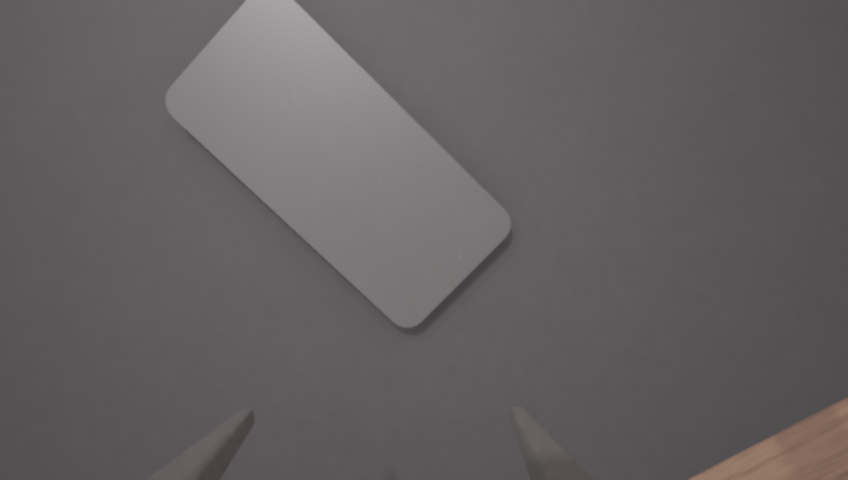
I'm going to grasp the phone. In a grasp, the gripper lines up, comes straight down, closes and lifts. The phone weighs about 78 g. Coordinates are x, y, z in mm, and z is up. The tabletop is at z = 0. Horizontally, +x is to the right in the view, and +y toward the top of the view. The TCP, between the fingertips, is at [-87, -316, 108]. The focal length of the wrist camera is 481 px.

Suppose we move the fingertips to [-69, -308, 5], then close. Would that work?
No.
